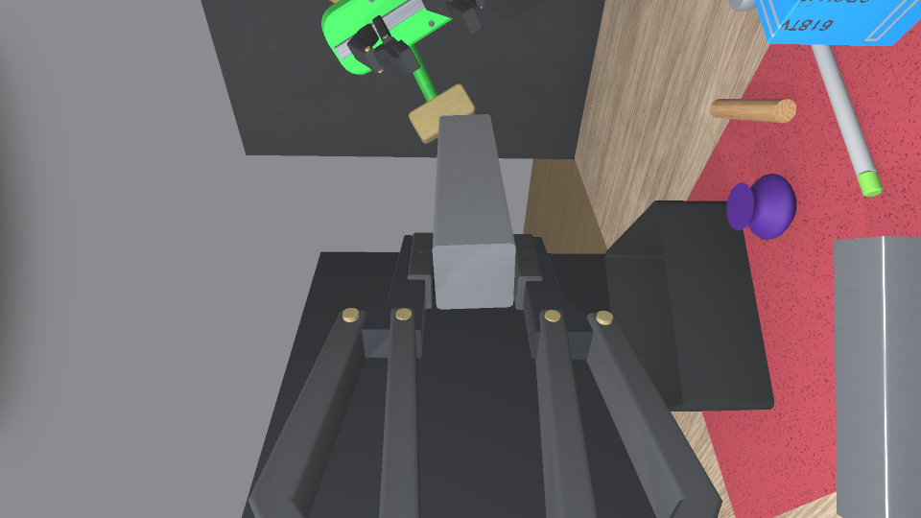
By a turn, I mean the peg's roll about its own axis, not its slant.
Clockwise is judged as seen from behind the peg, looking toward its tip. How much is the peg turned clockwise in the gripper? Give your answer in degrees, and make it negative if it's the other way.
-2.9

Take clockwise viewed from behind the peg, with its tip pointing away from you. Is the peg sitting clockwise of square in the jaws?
no
